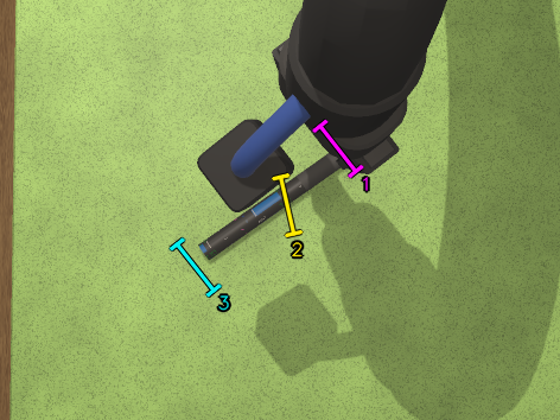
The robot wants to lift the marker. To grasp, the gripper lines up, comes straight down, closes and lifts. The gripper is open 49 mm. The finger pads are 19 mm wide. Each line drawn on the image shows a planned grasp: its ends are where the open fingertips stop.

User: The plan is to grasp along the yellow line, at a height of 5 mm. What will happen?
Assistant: It's held firmly, and lifts cleanly.
